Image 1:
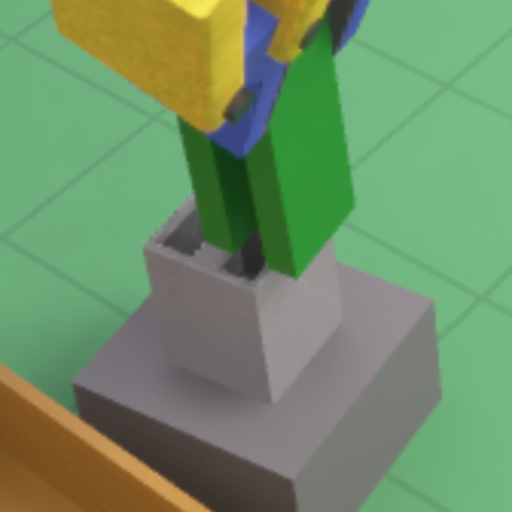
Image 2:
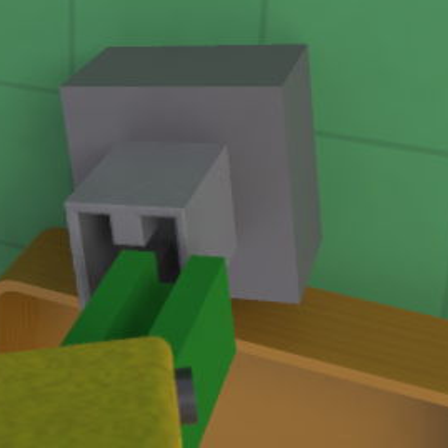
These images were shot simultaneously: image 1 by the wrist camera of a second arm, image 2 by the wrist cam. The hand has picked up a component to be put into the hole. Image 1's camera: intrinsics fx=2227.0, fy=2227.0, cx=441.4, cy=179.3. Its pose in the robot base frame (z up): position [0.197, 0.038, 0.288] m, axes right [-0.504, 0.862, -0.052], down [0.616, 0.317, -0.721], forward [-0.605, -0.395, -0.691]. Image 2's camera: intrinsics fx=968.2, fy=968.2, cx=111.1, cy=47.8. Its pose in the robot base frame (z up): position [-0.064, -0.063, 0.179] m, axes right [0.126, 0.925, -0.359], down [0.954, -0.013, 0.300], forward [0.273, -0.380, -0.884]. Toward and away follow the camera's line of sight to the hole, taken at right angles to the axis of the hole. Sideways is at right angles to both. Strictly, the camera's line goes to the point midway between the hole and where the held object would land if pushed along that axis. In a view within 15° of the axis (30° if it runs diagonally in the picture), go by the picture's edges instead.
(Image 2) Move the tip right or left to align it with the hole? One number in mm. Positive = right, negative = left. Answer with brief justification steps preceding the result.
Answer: Tip at [180, 297], hole at [129, 264]
Gap along the axis ≈ 5.7 mm
Pushed straight in, it lands at [190, 278]
Its miss has a component of 59.8 px right
Scale that way ≈ 6.36 px/mm
Offset = 59.8 / 6.36 = 9.4 mm
Answer: -9.4

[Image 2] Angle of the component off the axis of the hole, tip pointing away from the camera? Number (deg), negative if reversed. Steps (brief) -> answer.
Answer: If it were straight, the component would be seen about 37° from end-on
It's seen about 39° from end-on
Its back end leans 39 - 37 = 2° farther from the camera, so its tip points closer to the camera
Answer: -2
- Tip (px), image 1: [281, 227]
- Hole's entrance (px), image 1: [235, 224]
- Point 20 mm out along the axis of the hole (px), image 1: [220, 127]
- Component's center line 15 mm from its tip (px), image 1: [268, 156]
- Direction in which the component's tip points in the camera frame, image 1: [0.07, 0.69, 0.72]
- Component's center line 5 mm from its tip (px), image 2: [170, 317]
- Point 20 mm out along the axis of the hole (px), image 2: [81, 333]
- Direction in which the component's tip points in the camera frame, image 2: [0.35, -0.34, 0.87]
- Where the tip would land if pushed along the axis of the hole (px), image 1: [285, 254]

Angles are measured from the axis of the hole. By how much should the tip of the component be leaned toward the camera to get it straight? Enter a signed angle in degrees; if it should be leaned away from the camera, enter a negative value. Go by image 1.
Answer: 2°

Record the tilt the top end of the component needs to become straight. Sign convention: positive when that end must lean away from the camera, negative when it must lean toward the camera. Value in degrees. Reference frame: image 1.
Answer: 2°
